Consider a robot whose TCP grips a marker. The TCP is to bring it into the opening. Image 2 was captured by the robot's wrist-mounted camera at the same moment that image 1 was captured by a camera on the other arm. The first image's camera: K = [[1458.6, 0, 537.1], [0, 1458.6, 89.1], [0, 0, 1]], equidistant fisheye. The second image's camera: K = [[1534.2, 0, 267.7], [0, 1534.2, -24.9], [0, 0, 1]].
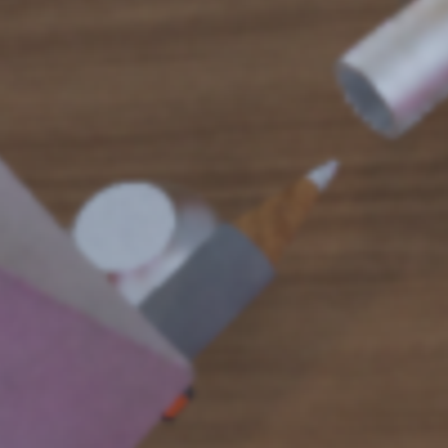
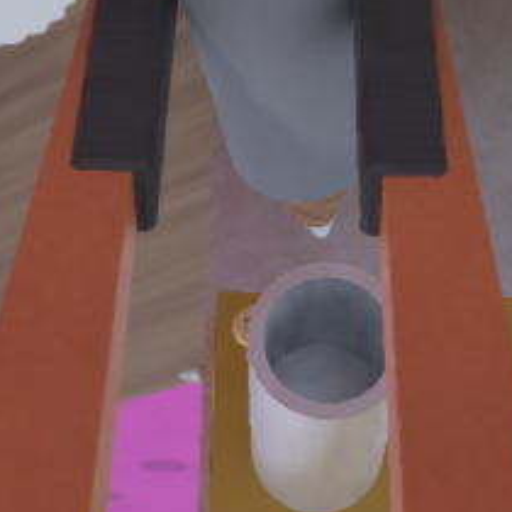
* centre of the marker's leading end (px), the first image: (335, 163)
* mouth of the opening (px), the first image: (365, 99)
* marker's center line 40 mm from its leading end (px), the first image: (182, 315)
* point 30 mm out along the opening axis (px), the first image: (238, 201)
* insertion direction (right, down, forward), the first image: [0.70, -0.59, 0.41]
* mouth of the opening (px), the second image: (328, 338)
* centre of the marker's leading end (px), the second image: (321, 231)
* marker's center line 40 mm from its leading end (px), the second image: (281, 50)
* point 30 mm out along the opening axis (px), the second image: (338, 234)
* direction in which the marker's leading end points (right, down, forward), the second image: [0.11, 0.52, 0.85]
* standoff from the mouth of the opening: 10 mm
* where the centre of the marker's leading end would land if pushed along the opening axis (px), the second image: (319, 265)
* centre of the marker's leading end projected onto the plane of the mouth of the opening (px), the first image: (375, 130)
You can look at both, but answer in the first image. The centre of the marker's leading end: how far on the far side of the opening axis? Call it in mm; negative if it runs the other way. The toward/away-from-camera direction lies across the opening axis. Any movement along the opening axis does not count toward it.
+6
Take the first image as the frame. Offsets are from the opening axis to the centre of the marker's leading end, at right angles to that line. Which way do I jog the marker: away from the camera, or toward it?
toward
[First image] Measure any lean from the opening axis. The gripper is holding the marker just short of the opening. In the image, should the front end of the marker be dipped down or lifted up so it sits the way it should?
down
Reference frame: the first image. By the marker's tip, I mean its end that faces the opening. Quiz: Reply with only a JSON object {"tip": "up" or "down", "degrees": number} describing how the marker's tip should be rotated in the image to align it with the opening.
{"tip": "down", "degrees": 5}
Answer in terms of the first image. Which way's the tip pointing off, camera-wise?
Away from the camera.
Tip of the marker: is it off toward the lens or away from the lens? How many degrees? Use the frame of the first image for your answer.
Away from the lens, 4°
